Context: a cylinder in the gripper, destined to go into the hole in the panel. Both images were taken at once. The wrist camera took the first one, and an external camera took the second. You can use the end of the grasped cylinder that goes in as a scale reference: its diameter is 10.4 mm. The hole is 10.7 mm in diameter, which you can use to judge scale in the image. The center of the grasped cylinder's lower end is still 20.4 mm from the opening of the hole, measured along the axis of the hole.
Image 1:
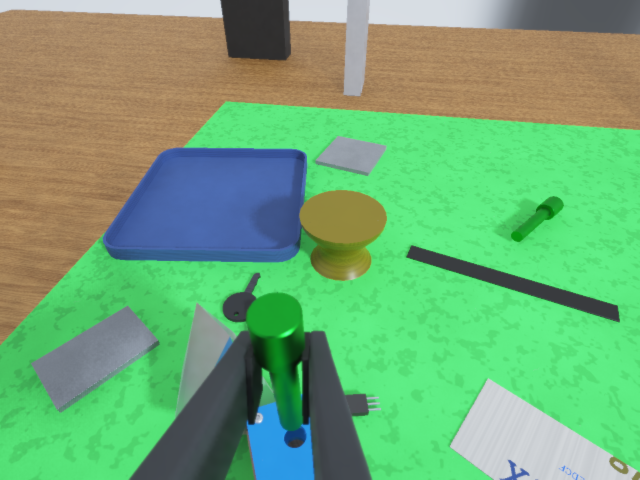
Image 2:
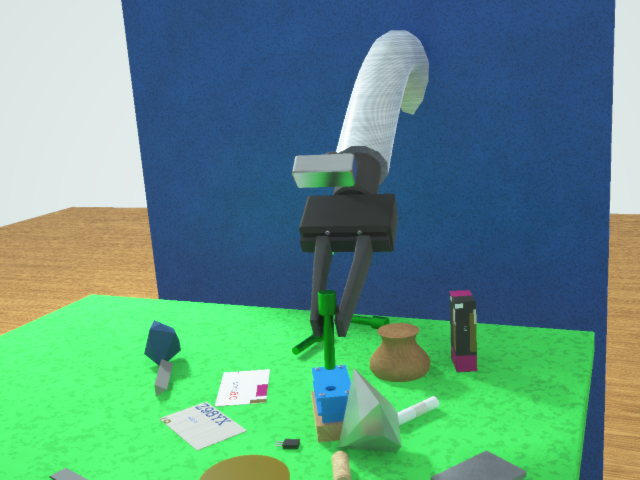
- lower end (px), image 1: (291, 418)
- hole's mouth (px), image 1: (295, 435)
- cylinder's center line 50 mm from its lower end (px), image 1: (281, 356)
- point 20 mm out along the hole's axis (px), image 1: (293, 416)
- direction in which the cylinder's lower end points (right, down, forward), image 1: [0.02, 0.73, 0.68]
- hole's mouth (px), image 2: (330, 388)
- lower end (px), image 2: (330, 367)
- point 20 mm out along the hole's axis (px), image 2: (329, 368)
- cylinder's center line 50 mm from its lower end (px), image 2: (327, 317)
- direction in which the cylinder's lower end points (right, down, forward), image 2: [0.04, 0.98, 0.21]
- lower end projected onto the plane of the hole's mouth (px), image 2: (331, 387)
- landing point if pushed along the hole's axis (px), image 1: (293, 438)
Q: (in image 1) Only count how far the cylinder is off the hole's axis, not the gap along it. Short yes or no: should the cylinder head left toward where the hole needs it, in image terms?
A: No
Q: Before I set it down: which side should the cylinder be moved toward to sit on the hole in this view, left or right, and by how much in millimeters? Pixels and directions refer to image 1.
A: Right, 0.7 millimeters
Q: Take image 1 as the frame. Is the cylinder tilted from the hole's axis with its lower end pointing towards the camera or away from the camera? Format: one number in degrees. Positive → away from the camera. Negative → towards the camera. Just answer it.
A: +1
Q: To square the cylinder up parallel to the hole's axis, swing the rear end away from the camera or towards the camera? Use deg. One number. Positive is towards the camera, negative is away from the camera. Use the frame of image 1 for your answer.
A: -1
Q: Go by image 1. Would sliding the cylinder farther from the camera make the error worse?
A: No
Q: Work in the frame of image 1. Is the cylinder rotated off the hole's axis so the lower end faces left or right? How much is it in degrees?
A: right, 1 degree
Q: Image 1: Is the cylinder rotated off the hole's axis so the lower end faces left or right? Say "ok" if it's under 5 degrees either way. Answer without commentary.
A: ok
